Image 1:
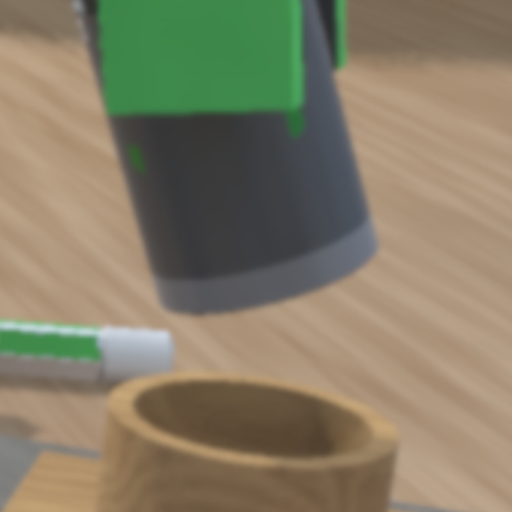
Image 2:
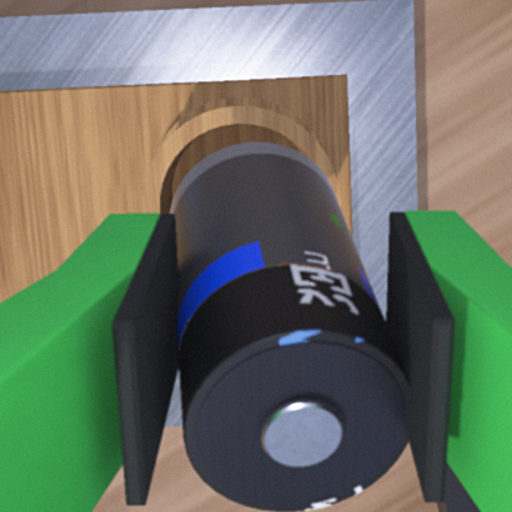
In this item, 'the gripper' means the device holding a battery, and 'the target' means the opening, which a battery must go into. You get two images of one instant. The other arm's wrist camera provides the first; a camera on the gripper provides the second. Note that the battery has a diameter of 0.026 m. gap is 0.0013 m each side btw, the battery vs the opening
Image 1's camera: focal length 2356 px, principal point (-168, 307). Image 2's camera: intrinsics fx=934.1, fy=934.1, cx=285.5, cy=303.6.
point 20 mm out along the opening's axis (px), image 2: (242, 220)

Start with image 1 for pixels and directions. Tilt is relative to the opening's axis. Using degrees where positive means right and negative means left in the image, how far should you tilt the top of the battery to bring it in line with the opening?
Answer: 22°

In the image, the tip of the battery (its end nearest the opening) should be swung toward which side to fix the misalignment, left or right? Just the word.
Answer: left
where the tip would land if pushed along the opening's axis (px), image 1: (248, 421)
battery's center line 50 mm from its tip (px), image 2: (301, 429)
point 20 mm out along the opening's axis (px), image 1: (273, 255)
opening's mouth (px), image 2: (242, 207)
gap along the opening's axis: 17.9 mm
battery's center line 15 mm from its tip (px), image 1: (235, 153)

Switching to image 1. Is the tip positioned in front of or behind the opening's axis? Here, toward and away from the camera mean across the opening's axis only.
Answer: in front

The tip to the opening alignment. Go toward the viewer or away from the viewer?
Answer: away
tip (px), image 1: (268, 275)
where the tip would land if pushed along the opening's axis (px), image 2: (252, 207)
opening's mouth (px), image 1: (252, 417)
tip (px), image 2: (253, 219)
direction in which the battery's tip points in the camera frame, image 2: [-0.13, -0.54, 0.83]
